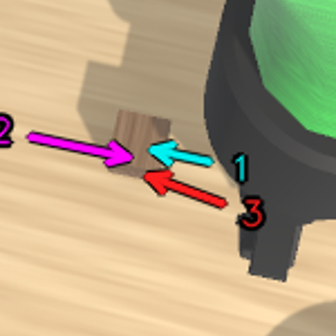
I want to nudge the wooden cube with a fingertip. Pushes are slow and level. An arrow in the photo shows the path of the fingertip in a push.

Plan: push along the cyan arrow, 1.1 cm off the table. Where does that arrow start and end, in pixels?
From [209, 161] to [153, 149]

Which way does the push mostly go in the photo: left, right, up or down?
left

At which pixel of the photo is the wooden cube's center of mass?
[139, 146]

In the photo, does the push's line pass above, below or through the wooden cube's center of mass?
Through it

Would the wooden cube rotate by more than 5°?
No
